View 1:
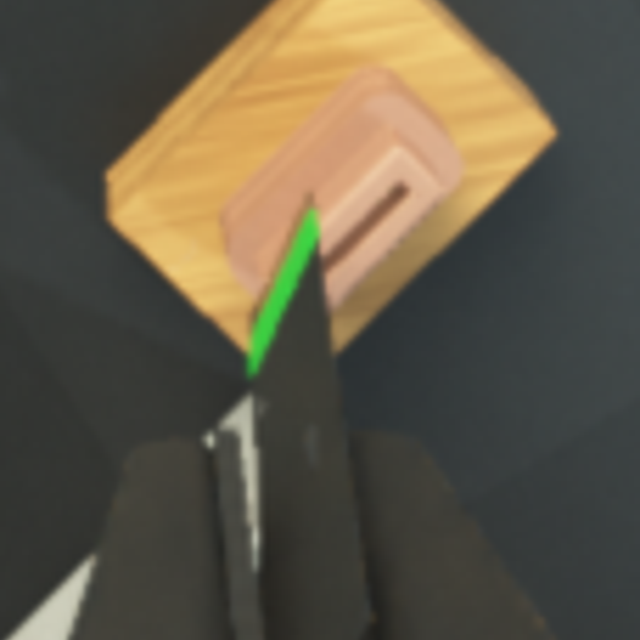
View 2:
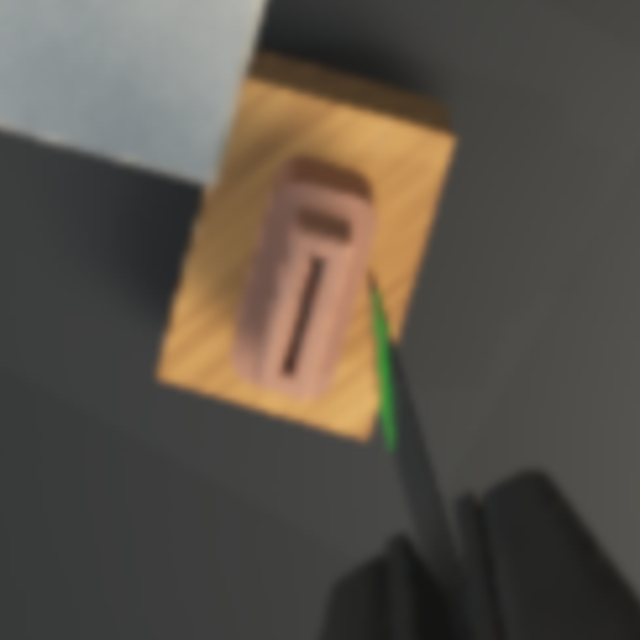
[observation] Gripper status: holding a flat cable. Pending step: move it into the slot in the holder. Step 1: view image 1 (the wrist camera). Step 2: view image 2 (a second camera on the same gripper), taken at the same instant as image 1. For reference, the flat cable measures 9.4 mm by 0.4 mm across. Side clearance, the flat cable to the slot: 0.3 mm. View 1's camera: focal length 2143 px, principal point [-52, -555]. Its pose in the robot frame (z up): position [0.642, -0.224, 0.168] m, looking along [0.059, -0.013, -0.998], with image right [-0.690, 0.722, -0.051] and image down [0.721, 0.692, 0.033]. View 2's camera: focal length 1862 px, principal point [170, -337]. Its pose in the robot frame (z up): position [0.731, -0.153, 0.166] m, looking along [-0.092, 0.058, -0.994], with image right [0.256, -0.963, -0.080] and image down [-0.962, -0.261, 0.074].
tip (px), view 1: [281, 255]
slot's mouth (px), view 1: [354, 240]
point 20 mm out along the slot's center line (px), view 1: [400, 376]
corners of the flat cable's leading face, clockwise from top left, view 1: [308, 188], [314, 191], [254, 321], [248, 318]
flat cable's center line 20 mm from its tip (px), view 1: [290, 372]
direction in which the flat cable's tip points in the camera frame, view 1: [0.13, 0.04, 0.99]
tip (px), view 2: [373, 328]
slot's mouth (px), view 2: [302, 316]
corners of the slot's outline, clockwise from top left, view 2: [313, 256], [325, 259], [292, 376], [280, 373]
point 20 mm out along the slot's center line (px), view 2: [300, 438]
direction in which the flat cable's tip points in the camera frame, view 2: [-0.02, -0.10, 0.99]
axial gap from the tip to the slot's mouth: 5.5 mm
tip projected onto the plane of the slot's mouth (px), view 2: [371, 298]
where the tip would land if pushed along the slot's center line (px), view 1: [272, 222]
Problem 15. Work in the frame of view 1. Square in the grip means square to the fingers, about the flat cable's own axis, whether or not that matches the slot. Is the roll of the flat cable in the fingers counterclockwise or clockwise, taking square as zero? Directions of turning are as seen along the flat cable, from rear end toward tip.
clockwise
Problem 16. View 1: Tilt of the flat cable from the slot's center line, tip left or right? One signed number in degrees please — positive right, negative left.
3
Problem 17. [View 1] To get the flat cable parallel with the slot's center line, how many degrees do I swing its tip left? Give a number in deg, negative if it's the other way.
3
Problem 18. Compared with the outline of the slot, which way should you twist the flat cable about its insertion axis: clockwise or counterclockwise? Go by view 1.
Twist it clockwise.
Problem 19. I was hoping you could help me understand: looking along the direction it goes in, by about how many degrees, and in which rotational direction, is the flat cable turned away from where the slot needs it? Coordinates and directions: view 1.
19° counterclockwise
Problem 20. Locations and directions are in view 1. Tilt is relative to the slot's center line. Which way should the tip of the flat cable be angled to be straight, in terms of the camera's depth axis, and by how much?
Toward the camera, 5°
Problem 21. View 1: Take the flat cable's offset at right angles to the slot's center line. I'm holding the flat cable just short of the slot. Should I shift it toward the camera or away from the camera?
I should shift it away from the camera.
